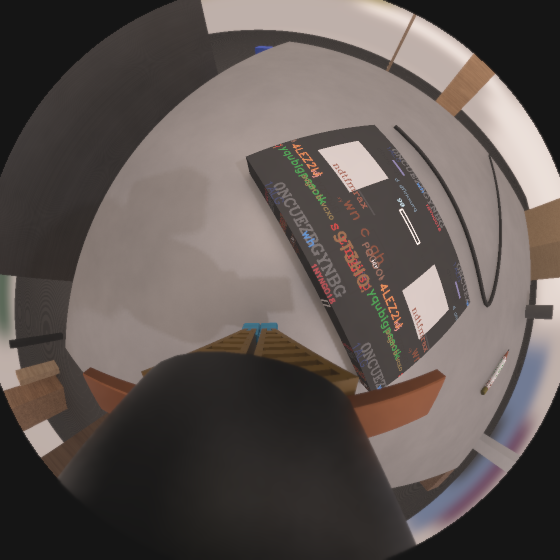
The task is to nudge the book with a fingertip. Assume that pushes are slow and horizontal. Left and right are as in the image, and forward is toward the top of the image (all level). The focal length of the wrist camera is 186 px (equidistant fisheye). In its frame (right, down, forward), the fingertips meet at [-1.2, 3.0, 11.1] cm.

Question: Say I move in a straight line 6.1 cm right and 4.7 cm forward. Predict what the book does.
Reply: It slides along with almost no turn.

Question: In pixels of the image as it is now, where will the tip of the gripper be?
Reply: [355, 254]

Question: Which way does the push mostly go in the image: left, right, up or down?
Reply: right

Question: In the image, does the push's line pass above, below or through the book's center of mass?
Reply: Through it
